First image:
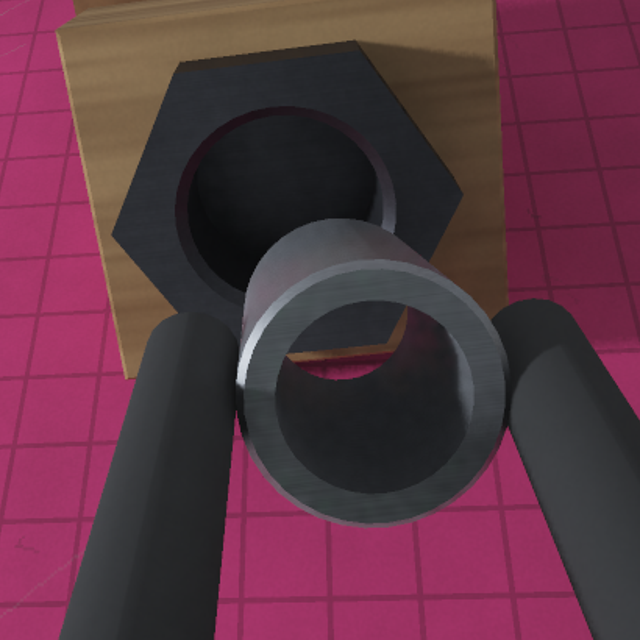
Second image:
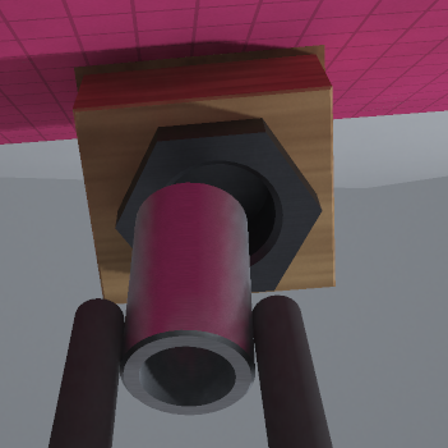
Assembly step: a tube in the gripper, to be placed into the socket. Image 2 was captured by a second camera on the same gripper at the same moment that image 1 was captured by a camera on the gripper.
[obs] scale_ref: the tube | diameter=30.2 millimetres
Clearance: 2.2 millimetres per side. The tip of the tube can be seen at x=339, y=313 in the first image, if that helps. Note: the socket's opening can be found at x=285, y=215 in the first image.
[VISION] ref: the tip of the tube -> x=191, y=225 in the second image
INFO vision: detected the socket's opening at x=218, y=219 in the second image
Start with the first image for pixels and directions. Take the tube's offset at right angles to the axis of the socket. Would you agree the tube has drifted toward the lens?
No
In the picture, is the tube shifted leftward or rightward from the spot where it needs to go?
It's shifted rightward.
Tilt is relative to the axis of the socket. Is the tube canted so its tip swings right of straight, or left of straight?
Left
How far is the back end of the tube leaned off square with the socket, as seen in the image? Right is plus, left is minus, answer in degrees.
2°
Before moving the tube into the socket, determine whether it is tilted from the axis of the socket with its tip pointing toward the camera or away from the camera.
Away
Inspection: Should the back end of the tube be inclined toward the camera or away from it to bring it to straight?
The back end should be inclined 14° away from the camera.
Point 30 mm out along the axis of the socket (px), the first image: x=284, y=281
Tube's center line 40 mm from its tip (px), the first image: x=365, y=377
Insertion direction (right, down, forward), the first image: [0.03, -0.36, 0.93]
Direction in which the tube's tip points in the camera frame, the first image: [0.00, -0.13, 0.99]
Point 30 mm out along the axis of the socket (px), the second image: x=223, y=274
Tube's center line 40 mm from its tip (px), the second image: x=188, y=344
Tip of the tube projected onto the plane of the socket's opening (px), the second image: x=190, y=190
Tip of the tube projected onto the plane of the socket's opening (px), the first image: x=333, y=265
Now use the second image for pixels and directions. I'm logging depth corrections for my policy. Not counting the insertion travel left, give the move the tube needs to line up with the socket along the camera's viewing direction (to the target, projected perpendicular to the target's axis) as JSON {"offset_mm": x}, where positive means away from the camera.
{"offset_mm": 10.1}
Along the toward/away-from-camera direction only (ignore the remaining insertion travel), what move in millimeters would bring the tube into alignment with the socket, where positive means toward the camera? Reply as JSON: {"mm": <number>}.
{"mm": -10.1}
